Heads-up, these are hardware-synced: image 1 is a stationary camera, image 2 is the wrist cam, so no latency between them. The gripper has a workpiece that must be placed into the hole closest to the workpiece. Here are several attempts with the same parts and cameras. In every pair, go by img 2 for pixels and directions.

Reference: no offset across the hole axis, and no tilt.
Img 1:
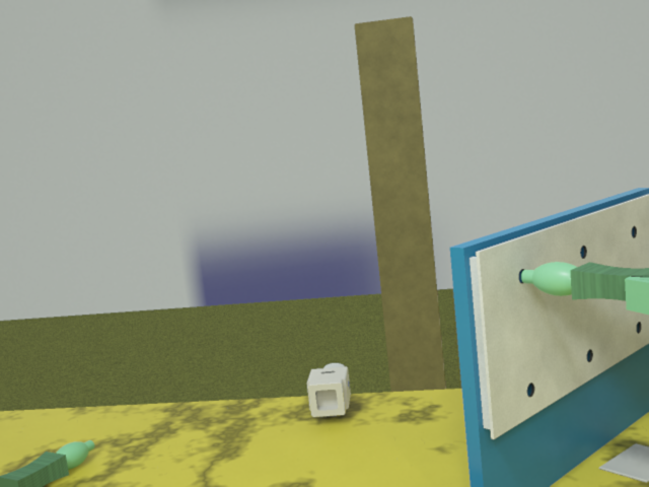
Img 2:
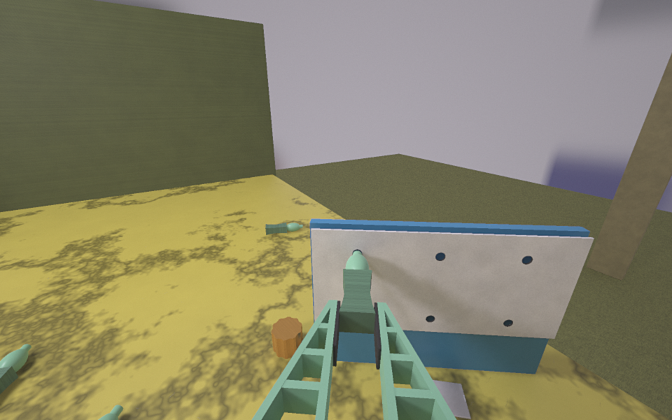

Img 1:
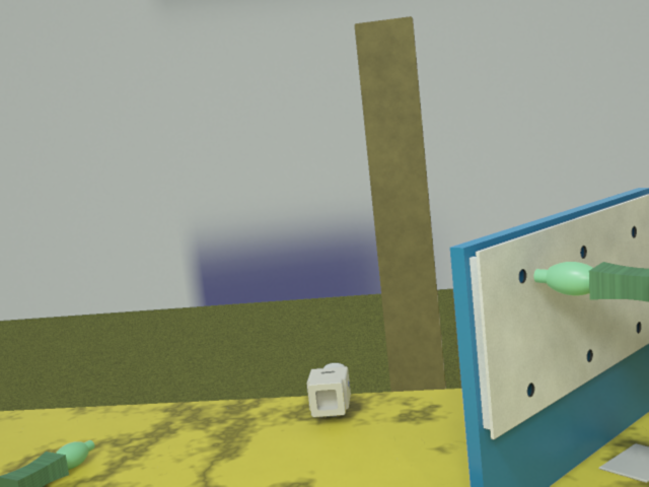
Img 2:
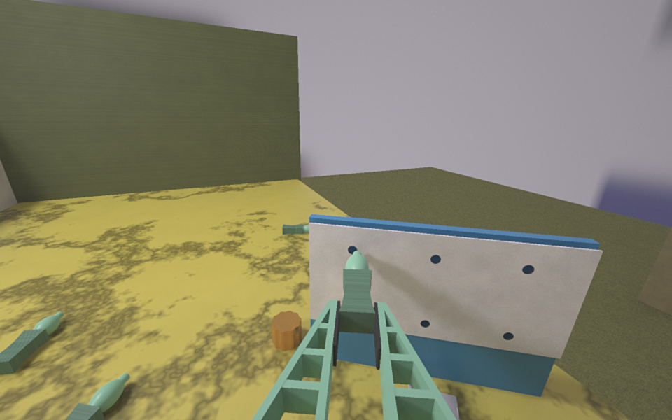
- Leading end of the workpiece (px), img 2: [357, 254]
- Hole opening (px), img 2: [352, 250]

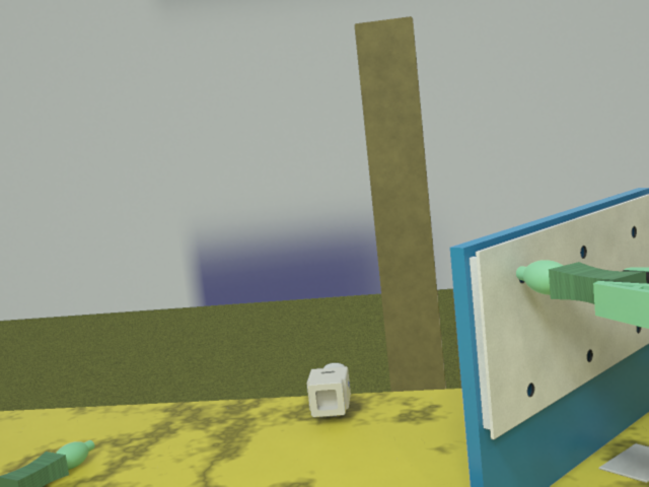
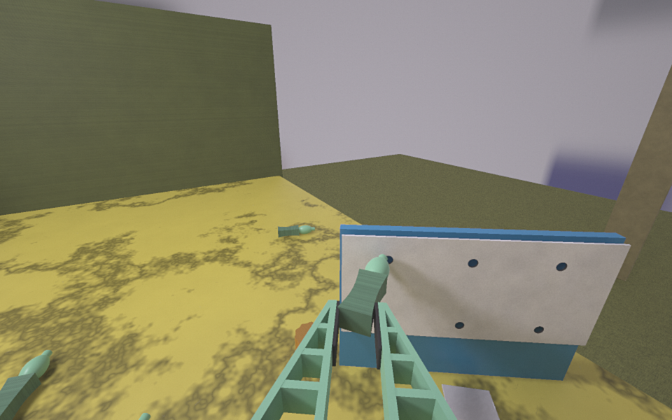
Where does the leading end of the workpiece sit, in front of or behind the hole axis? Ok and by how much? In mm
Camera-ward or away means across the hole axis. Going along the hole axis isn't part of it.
3 mm in front
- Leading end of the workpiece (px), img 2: [383, 258]
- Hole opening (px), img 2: [388, 259]

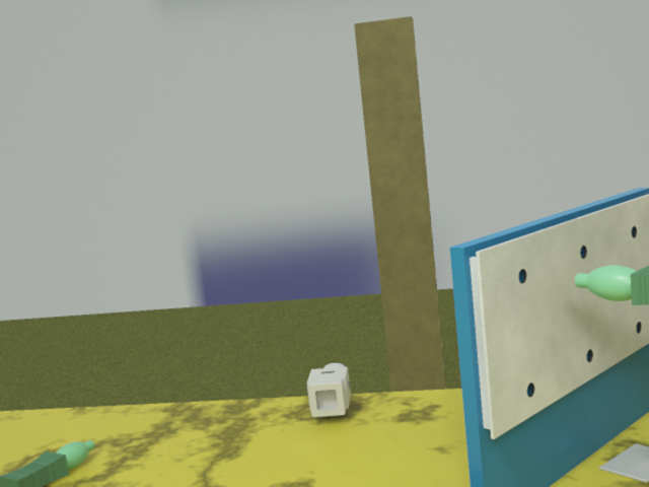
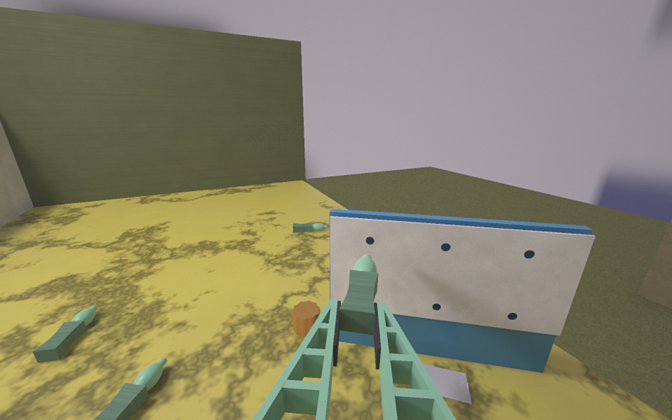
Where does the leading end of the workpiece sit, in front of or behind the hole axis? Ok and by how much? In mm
0 mm
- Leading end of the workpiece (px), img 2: [367, 257]
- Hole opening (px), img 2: [370, 240]

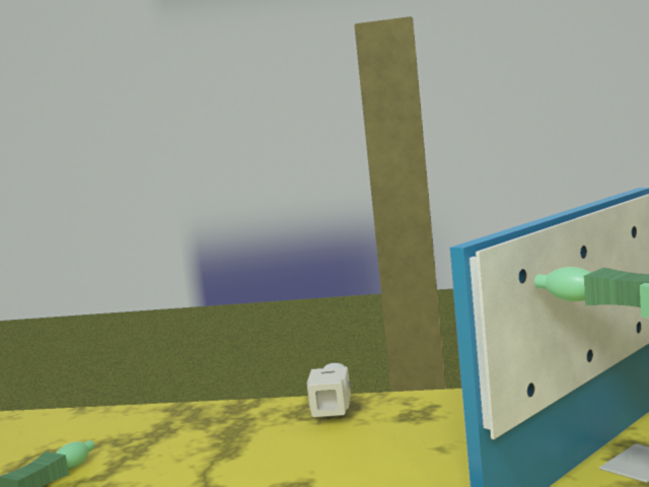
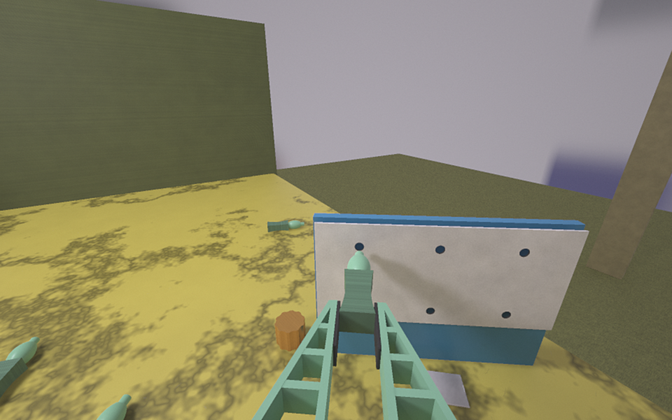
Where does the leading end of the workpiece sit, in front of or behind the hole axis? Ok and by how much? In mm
2 mm behind
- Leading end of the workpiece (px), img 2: [359, 254]
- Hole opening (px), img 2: [359, 246]

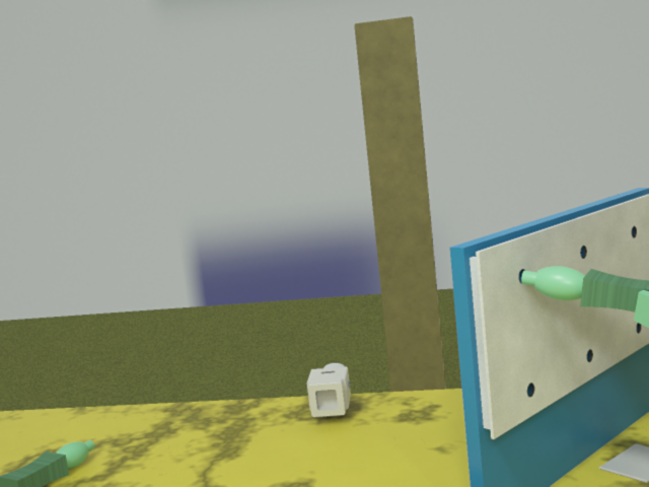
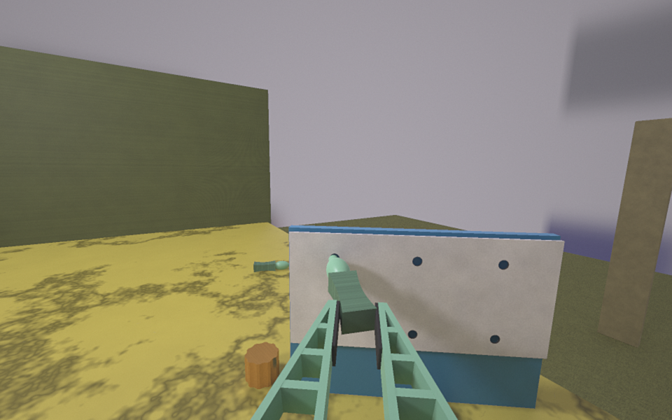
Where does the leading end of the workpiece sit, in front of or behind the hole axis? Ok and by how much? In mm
0 mm
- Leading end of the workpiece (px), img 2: [332, 258]
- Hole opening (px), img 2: [334, 258]
